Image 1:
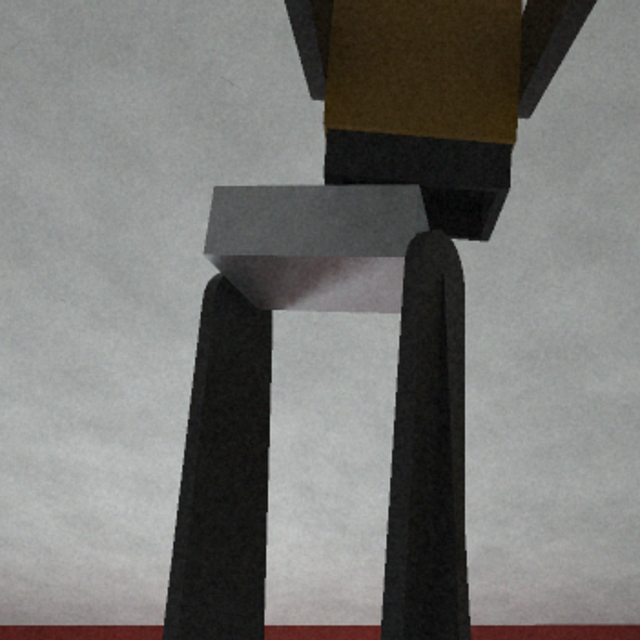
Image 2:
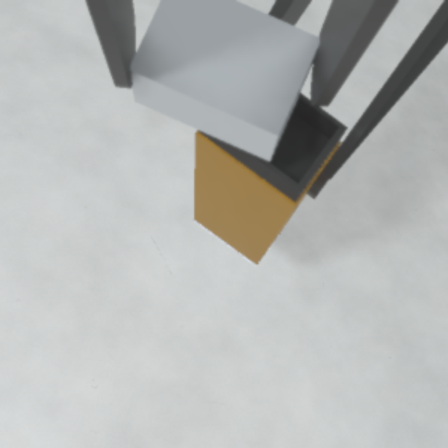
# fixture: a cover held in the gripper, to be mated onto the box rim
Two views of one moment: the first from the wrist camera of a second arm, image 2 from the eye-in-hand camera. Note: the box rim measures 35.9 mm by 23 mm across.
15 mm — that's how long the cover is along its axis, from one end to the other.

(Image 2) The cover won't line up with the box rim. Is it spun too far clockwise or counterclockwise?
It's spun 12° too far counterclockwise.

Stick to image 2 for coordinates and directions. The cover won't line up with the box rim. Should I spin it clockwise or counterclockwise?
Spin it 12° clockwise.

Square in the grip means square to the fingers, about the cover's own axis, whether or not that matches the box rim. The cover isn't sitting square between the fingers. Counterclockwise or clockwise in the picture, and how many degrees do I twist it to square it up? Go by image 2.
Counterclockwise, 20°

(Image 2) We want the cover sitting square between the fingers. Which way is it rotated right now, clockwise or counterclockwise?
Right now it's rotated clockwise, by 20°.

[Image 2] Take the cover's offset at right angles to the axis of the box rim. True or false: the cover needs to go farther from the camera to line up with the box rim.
False

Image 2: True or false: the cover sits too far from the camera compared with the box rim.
True

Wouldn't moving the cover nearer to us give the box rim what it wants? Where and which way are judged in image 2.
Yes

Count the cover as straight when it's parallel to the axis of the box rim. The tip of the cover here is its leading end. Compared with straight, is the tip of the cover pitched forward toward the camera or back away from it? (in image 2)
The tip is pitched forward toward the camera.

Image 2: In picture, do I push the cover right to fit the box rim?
Yes

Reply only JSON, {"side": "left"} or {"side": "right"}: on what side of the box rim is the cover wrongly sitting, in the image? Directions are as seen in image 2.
{"side": "left"}

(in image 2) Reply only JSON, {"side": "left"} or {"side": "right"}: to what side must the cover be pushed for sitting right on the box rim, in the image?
{"side": "right"}
